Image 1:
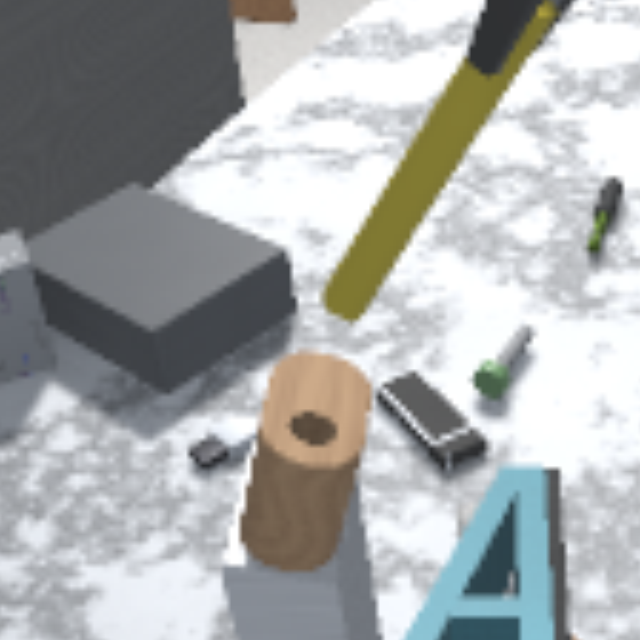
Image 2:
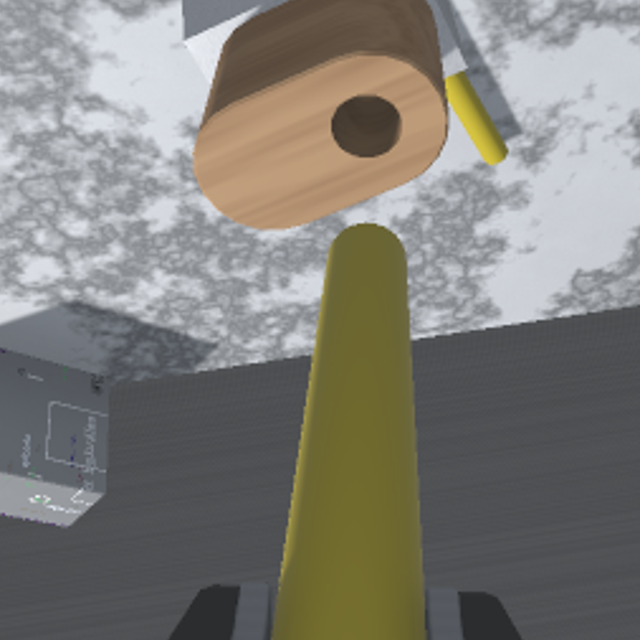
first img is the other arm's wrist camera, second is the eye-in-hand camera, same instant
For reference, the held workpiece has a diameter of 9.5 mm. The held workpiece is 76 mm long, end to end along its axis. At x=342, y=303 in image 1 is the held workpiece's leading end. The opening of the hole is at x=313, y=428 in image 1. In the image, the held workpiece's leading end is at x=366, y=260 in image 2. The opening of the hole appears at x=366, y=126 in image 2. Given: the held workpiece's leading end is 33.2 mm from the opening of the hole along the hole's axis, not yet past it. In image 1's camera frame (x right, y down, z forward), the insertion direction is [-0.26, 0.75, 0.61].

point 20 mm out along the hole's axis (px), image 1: x=330, y=355
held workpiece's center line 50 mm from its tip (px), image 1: x=459, y=114
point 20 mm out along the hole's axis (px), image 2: x=366, y=200
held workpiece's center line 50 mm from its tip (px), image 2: x=355, y=500
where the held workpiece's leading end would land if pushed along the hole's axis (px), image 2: x=366, y=127
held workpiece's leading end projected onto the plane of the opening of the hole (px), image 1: x=312, y=428
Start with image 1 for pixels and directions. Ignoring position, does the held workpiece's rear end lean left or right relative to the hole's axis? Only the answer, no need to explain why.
right
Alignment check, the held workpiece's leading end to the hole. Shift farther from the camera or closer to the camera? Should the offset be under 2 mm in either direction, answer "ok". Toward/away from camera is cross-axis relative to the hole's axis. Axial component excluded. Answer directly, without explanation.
ok
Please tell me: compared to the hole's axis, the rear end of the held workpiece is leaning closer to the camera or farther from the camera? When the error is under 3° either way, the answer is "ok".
closer
